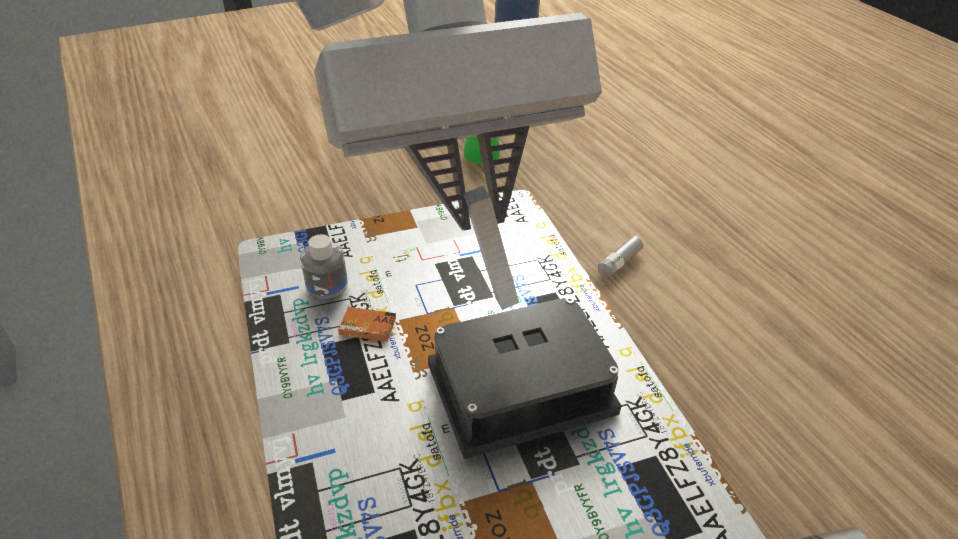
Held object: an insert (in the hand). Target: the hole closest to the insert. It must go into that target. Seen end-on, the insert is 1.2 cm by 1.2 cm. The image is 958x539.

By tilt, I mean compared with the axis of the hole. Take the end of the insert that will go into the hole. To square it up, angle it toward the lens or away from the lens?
Toward the lens

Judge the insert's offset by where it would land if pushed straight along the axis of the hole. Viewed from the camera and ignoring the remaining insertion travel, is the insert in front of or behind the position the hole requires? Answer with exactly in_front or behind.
in_front

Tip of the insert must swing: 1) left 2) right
1
